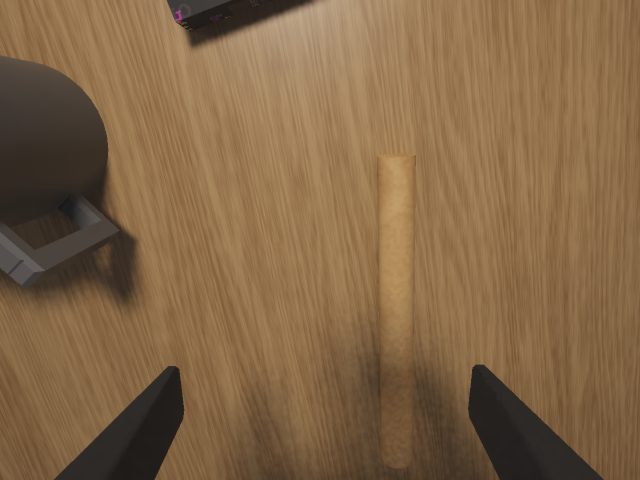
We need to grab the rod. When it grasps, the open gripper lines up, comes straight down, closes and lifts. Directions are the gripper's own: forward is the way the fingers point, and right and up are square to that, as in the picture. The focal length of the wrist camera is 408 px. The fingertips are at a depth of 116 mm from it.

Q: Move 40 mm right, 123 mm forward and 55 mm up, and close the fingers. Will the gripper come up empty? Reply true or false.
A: false

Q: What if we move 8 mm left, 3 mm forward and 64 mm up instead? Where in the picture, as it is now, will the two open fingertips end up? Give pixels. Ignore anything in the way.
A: (125, 163) and (455, 159)

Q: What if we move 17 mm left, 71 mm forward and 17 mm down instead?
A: (200, 324) and (377, 323)
